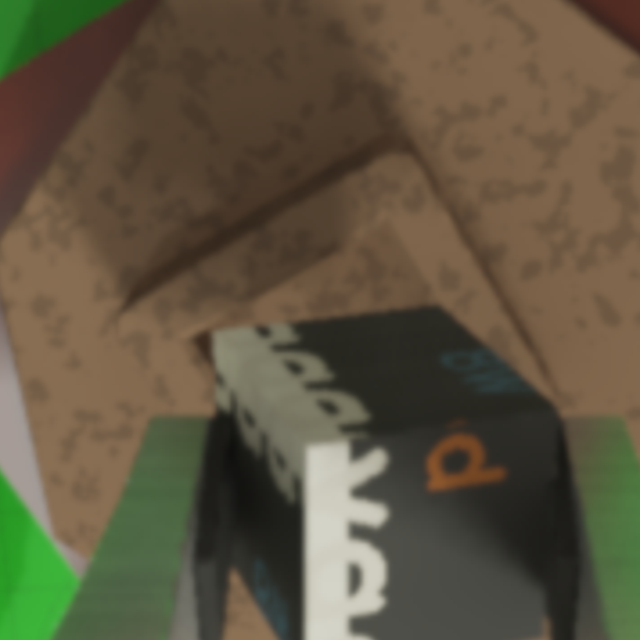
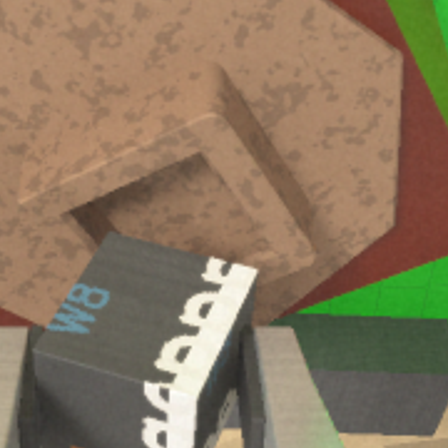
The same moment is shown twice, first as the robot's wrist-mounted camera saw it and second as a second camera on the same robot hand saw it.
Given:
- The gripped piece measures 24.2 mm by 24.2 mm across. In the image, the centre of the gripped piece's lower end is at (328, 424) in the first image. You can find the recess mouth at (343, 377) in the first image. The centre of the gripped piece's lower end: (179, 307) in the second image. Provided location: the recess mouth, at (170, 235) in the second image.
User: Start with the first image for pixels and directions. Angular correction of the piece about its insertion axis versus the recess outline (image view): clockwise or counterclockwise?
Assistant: counterclockwise
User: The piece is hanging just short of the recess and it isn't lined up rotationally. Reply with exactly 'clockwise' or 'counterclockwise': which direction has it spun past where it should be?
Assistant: clockwise
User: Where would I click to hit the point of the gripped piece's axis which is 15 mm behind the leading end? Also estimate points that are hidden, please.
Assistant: (379, 485)
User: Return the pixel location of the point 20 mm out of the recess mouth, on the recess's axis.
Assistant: (338, 435)
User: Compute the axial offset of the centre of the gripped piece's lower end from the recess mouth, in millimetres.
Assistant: 16.4
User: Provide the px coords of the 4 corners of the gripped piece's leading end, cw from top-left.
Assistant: (213, 330), (438, 303), (431, 510), (218, 544)
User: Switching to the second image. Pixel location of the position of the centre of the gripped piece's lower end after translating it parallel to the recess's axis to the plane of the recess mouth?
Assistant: (177, 235)
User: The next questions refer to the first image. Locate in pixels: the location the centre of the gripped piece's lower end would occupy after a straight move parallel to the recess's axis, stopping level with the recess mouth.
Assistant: (332, 378)
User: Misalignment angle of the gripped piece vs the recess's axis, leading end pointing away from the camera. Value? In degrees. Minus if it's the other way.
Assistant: -4
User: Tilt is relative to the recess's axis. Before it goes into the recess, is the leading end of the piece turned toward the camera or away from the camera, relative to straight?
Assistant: toward
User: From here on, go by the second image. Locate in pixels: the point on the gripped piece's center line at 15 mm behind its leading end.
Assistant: (146, 369)
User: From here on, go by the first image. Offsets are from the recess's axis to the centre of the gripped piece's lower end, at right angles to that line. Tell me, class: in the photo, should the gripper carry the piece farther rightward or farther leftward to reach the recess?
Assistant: It should carry it farther rightward.
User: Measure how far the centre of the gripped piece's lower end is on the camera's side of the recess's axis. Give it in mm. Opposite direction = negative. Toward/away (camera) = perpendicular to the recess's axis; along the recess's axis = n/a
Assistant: -0.2
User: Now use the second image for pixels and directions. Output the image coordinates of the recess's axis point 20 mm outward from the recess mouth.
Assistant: (172, 324)
